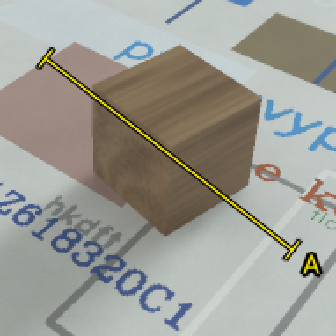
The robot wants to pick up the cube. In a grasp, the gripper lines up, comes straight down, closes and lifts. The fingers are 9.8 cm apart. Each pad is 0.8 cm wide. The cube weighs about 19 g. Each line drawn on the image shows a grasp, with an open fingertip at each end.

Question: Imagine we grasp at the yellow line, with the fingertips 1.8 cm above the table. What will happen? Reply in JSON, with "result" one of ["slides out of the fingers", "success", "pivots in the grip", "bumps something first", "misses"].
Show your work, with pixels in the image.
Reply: Open fingertips: [45, 58] and [292, 249]
Way in: clear.
The fingers overlap it by 1.3 cm from their tips.
Width at the pads: 3.0 cm
Once gripped, the pads press on it head-on.
Weight: about 19 g
Center of mass: [173, 137], 0.7 cm horizontally from the middle of where it's gripped
The pads can hold that.
Answer: {"result": "success"}
